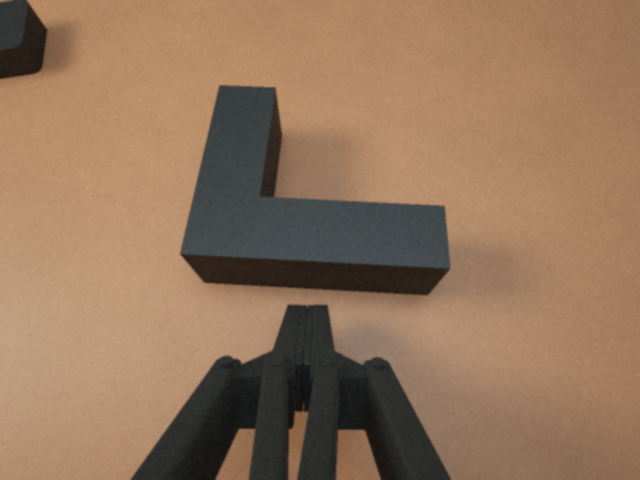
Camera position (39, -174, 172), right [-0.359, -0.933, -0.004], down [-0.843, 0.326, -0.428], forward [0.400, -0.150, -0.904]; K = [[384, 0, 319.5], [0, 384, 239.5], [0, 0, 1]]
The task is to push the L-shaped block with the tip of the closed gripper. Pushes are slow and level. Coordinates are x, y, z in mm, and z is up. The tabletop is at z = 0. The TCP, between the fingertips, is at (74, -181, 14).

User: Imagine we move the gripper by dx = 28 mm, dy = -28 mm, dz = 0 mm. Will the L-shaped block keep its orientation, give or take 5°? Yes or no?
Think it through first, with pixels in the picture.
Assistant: The push goes from (307, 324) to (344, 245).
In the picture, it goes mostly up.
The center of mass is at (287, 212).
The push's line passes right of the center of mass.
Pushing up, right of the center of mass, turns it counterclockwise.
Answer: No
